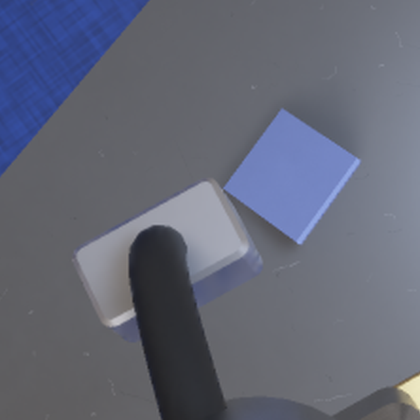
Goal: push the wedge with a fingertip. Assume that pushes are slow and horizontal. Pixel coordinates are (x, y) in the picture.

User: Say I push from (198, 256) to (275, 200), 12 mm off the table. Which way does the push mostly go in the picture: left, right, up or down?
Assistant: right

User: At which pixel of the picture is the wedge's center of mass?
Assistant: (301, 183)

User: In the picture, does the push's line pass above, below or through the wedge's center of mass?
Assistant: Through it

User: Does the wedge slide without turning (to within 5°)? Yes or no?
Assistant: Yes
